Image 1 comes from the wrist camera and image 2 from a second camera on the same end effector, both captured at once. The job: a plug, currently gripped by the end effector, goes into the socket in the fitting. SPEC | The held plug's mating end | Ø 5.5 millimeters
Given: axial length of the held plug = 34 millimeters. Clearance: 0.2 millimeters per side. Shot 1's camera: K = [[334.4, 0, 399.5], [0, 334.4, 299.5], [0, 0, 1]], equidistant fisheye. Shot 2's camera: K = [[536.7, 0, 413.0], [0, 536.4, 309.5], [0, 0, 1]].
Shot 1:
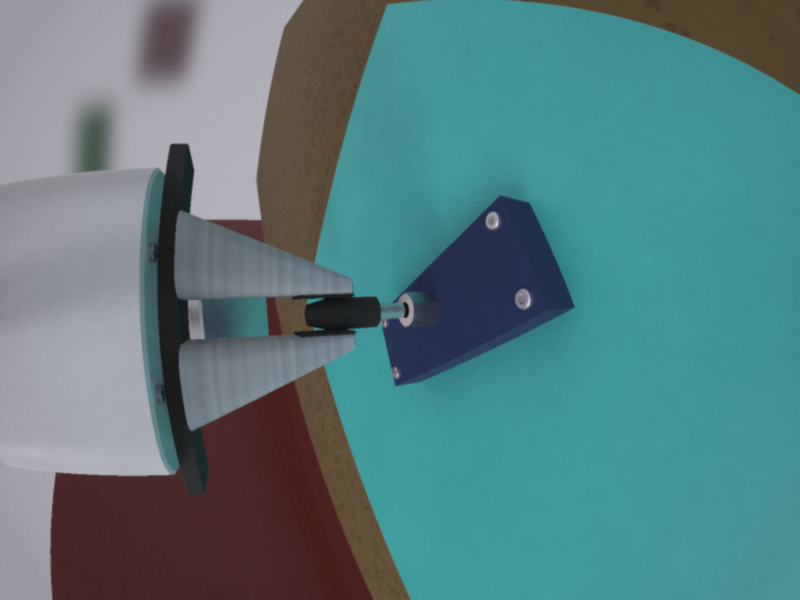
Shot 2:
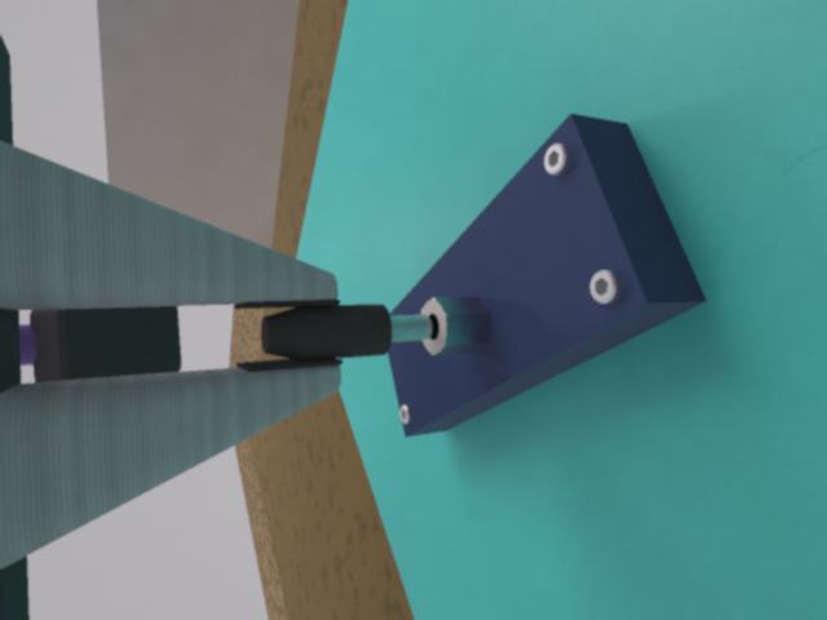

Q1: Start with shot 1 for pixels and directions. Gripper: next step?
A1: It's lined up and straight, so push it straight in.
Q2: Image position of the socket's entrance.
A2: x=405, y=310
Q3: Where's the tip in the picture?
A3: x=402, y=310
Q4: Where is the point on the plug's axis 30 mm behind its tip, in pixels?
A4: x=320, y=314
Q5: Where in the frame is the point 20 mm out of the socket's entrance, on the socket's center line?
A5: x=352, y=312
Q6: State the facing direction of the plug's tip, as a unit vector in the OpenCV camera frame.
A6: [0.88, -0.04, 0.48]
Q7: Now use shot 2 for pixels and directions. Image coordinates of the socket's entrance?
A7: x=433, y=326
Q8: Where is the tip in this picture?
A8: x=428, y=327
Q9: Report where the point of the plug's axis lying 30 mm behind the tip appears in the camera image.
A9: x=288, y=334
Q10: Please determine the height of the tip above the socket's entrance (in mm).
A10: 1.0 mm
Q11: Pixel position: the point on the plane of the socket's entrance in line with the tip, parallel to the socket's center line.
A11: x=432, y=326
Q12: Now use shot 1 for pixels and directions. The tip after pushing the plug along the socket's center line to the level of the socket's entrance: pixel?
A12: x=405, y=310
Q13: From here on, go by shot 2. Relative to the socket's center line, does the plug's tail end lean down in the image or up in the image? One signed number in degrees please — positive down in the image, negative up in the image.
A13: 0
